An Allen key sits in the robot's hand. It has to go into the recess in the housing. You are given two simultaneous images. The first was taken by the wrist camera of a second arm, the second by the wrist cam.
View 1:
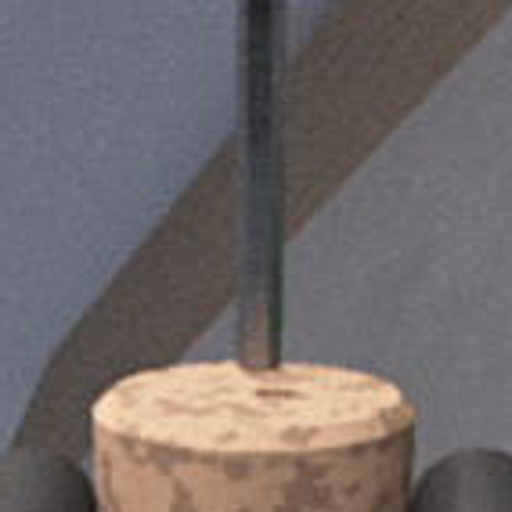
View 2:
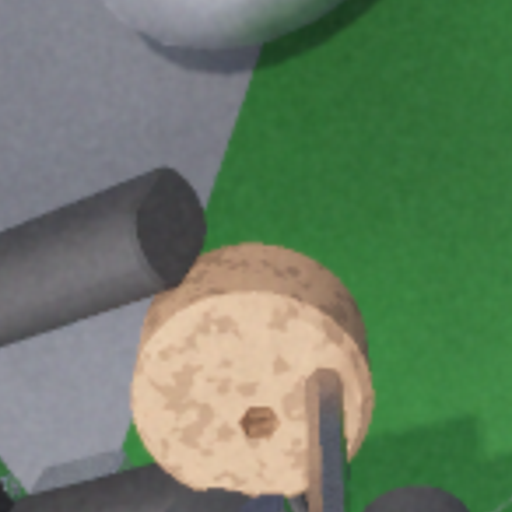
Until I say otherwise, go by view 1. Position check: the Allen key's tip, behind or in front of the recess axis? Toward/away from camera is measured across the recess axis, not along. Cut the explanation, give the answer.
Behind

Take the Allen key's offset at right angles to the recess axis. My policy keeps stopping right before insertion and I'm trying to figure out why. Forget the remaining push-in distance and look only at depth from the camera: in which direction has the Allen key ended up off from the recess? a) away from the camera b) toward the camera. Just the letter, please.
a
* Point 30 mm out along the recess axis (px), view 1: [283, 68]
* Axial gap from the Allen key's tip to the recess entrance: 0.2 mm
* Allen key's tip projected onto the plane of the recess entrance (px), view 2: [324, 380]
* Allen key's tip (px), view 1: [258, 368]
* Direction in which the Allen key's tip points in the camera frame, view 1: [0.00, 0.94, 0.33]
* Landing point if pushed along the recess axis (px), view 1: [258, 370]
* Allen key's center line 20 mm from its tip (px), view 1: [260, 172]
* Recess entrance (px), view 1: [279, 392]
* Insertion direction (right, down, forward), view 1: [0.00, 0.95, 0.33]
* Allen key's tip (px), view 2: [324, 381]
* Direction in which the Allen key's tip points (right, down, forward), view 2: [0.00, -0.60, 0.80]
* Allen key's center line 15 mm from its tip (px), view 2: [326, 444]
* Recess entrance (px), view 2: [260, 423]
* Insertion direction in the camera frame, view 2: [0.00, -0.60, 0.80]

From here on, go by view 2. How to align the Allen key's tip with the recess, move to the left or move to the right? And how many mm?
Left, 8.3 mm
